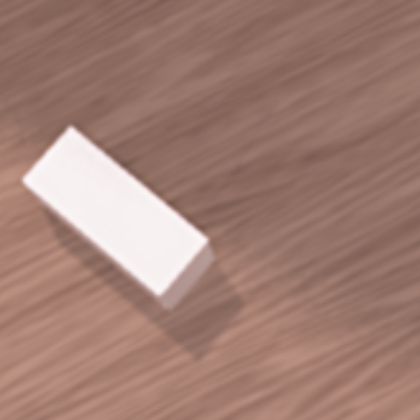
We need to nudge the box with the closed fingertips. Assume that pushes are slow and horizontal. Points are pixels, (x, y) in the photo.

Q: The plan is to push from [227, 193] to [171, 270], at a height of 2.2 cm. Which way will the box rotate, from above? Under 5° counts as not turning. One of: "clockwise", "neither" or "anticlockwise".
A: clockwise
